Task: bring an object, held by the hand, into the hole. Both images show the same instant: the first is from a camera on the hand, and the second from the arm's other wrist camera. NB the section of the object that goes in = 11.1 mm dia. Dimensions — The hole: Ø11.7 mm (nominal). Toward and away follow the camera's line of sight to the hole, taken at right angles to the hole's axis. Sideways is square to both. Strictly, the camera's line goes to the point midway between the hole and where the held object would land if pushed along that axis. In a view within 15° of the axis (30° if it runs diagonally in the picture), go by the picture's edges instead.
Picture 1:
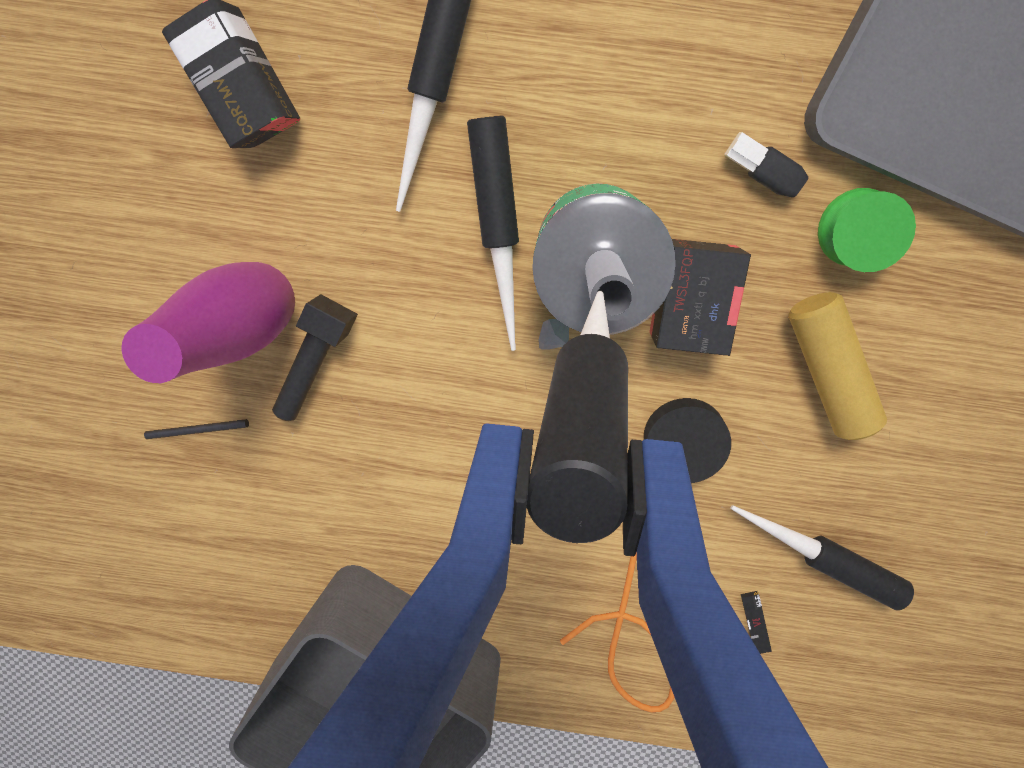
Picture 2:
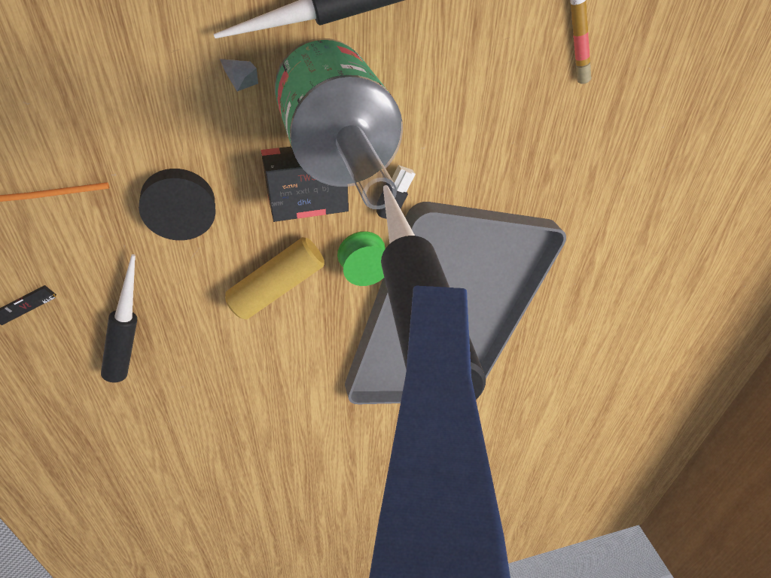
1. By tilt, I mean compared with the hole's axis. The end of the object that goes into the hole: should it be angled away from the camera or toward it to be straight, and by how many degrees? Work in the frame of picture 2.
Toward the camera, 7°

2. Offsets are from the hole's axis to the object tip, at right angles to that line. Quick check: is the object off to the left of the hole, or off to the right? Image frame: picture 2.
It's off to the right.

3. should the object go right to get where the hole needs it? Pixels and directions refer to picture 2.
no

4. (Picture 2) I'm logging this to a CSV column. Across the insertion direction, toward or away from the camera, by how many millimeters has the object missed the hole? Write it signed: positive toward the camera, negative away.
3.8

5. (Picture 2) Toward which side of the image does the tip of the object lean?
Right

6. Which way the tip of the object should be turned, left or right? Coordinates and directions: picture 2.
It should be turned to the left.
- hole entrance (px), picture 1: (613, 298)
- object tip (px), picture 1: (599, 294)
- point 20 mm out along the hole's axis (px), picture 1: (618, 312)
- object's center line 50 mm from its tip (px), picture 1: (592, 358)
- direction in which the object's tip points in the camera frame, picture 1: [0.15, -0.45, 0.88]
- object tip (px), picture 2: (385, 187)
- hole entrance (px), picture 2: (379, 193)
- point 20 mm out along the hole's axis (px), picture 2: (392, 218)
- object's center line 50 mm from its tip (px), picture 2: (405, 251)
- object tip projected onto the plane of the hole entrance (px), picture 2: (383, 183)
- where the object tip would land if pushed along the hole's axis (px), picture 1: (599, 291)

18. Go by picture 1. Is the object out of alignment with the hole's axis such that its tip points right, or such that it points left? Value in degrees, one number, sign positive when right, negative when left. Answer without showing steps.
+5

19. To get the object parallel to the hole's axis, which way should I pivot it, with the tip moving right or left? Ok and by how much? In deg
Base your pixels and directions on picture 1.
left, 5°
